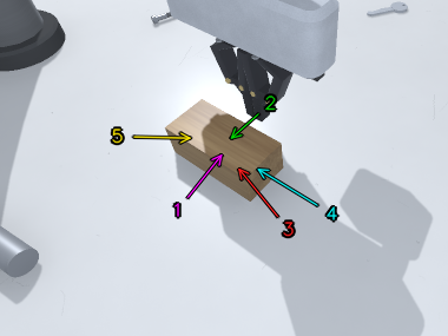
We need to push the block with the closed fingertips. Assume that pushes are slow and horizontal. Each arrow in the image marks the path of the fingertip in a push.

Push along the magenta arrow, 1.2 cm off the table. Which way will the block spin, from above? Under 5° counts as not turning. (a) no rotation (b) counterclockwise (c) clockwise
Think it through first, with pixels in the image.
The push goes from (187, 197) to (221, 155).
In the image, it goes mostly up.
The center of mass is at (225, 147).
The push's line passes through the center of mass.
Pushing up, through the center of mass, slides it with almost no turn.
Answer: a
